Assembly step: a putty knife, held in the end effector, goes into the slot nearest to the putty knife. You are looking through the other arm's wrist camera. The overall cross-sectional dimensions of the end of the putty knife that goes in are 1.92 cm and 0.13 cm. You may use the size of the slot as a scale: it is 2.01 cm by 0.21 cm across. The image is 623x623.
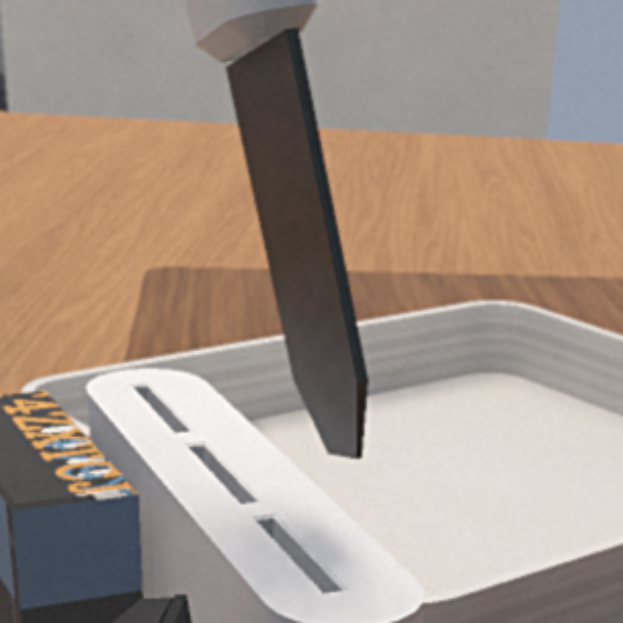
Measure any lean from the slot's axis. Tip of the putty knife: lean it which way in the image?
Left

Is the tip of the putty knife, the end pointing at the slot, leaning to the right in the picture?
Yes

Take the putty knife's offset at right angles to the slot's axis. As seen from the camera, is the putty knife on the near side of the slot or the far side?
far

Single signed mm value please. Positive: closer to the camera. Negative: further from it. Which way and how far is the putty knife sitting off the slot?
-5

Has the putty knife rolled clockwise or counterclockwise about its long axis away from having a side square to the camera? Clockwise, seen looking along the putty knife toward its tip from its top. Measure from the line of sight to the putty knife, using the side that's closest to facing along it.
counterclockwise

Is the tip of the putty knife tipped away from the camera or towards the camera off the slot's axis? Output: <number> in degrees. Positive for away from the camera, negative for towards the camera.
-12

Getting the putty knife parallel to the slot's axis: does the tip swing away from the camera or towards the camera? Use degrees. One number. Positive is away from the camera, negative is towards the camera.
12

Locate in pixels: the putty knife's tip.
(344, 456)

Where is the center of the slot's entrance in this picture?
(298, 551)

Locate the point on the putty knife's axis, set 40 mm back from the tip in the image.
(258, 44)

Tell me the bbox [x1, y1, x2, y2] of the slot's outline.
[255, 514, 344, 591]

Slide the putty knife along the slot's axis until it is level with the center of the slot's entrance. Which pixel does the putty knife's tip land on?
(341, 535)

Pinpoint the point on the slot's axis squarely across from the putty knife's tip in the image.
(299, 470)

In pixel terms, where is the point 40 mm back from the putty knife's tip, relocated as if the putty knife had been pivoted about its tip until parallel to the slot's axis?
(359, 34)
